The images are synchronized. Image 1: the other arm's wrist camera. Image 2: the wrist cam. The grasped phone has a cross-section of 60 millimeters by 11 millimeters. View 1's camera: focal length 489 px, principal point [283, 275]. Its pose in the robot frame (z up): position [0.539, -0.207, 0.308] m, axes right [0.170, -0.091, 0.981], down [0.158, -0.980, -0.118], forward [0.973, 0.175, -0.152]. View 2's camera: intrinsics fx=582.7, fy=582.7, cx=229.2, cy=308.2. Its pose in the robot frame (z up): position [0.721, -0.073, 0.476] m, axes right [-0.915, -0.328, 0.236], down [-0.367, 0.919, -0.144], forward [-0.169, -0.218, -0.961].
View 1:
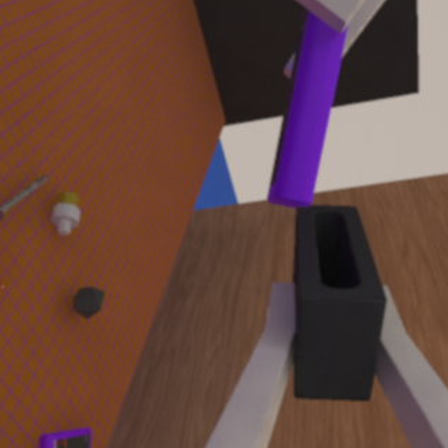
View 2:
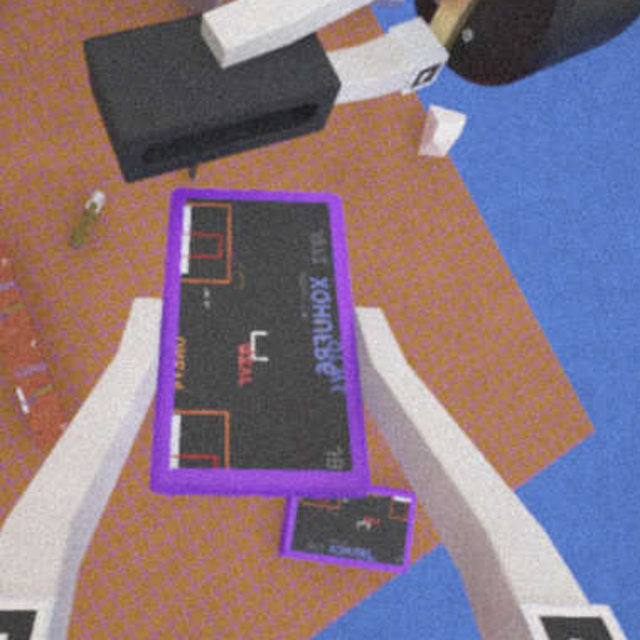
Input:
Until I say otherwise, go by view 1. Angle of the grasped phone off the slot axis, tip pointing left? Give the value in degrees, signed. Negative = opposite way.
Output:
8

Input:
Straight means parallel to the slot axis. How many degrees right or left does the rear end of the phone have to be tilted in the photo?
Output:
8° left.

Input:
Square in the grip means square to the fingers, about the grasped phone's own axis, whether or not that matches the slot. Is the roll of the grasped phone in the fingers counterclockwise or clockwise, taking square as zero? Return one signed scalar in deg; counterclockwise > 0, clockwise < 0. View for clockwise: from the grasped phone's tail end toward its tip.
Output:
2

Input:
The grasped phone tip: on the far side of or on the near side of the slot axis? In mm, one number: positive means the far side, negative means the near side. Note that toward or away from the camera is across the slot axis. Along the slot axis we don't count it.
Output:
-6

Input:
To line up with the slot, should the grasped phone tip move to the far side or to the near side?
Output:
Far side

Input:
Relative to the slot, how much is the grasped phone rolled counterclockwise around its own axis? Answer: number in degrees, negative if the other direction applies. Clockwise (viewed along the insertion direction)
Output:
2

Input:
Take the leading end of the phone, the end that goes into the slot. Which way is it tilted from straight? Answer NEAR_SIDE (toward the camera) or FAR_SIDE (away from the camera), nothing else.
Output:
NEAR_SIDE

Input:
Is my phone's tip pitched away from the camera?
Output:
No.

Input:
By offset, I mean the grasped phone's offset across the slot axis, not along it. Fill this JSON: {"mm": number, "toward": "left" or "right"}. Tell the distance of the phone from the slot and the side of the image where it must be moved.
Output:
{"mm": 17, "toward": "right"}
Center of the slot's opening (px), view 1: [333, 243]
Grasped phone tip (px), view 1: [285, 204]
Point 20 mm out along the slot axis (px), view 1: [338, 189]
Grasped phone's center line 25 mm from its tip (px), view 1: [300, 127]
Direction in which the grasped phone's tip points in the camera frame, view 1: [-0.20, 0.97, 0.12]
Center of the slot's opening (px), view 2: [232, 135]
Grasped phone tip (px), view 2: [255, 198]
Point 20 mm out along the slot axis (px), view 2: [254, 186]
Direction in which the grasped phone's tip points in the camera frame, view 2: [0.01, -0.88, 0.47]
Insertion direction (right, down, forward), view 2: [-0.36, -0.90, 0.27]
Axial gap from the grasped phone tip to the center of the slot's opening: 16 mm
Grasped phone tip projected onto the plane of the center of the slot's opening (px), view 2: [239, 161]
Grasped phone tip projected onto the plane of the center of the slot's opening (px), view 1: [283, 247]
